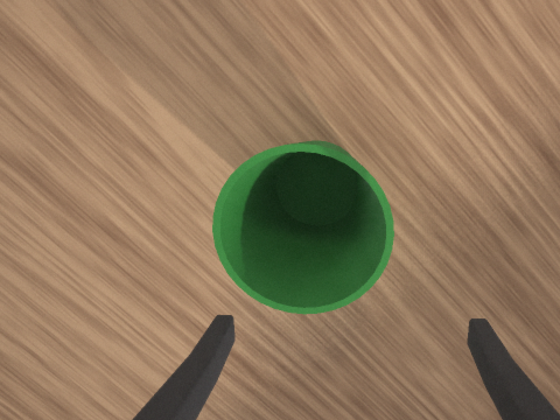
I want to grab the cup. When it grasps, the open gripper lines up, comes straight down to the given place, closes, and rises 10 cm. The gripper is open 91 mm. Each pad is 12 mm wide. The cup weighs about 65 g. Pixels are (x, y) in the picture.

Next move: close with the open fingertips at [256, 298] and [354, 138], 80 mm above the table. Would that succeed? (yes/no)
yes
